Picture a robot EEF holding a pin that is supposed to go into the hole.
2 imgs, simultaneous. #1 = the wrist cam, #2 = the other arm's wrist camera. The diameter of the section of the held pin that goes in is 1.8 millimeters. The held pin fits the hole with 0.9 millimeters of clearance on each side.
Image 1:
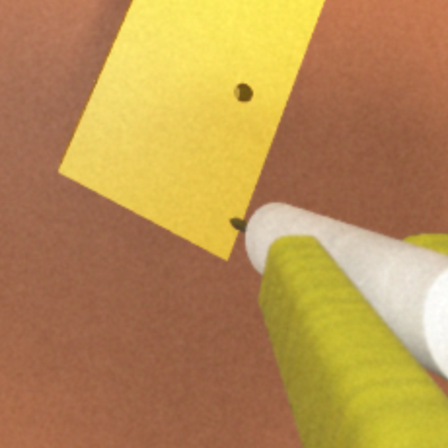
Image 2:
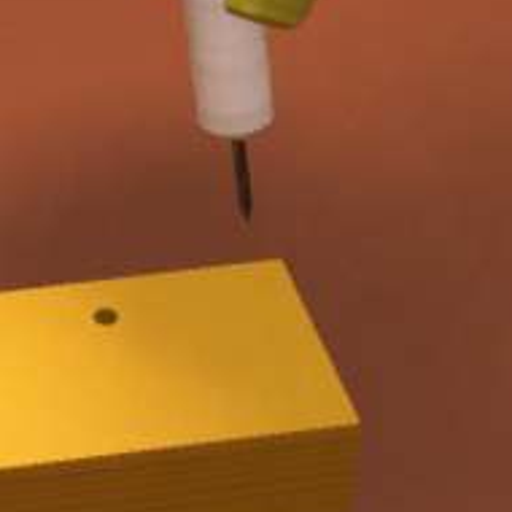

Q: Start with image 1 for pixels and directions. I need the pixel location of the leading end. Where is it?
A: (229, 220)

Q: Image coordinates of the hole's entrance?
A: (243, 92)

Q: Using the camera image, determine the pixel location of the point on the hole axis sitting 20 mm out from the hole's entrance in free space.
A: (273, 94)

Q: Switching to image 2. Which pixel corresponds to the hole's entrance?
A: (105, 316)

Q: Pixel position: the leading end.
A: (247, 222)

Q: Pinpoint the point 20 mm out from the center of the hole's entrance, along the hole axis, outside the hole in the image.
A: (106, 210)

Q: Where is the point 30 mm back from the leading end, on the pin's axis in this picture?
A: (226, 34)

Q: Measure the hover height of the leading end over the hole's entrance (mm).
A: 13 mm

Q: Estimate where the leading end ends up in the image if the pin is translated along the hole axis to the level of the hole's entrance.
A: (243, 288)

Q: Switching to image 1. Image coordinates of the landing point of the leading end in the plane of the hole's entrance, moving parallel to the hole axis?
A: (214, 206)

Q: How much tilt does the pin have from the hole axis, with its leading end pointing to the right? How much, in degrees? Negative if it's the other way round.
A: -11

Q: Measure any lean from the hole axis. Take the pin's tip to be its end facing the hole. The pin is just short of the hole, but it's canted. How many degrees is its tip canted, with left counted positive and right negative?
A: +11°

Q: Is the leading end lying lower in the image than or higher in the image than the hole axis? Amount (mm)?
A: lower, 20 mm
